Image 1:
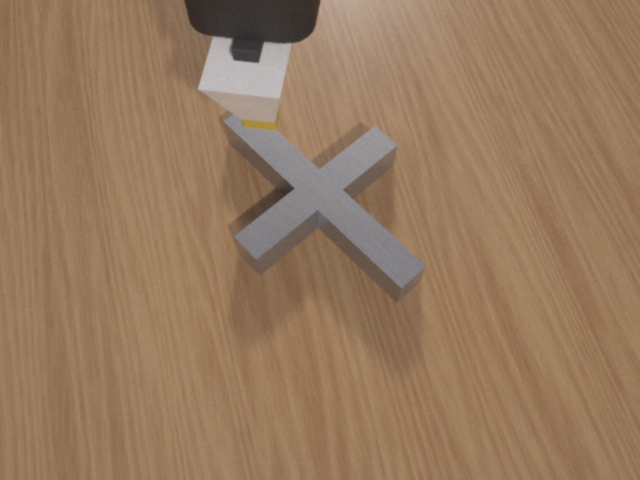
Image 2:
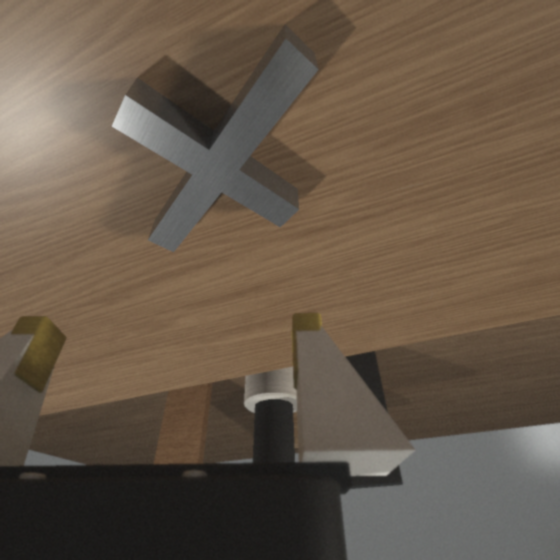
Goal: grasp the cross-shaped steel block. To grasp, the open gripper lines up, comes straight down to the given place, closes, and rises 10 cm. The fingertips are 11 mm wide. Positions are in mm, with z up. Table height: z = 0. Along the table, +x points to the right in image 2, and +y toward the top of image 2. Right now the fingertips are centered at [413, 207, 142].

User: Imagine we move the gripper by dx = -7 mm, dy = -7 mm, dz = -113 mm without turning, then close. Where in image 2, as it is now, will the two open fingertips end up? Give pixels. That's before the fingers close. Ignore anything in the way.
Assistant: [132, 162] and [272, 161]

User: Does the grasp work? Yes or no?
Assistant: No

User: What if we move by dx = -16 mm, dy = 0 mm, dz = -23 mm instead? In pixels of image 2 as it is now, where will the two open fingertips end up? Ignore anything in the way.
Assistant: [40, 275] and [248, 273]

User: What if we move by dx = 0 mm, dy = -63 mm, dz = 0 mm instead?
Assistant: [123, 397] and [288, 395]

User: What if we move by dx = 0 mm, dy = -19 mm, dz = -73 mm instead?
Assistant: [133, 225] and [286, 223]

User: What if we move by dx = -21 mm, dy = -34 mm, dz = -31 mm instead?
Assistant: [77, 308] and [244, 306]
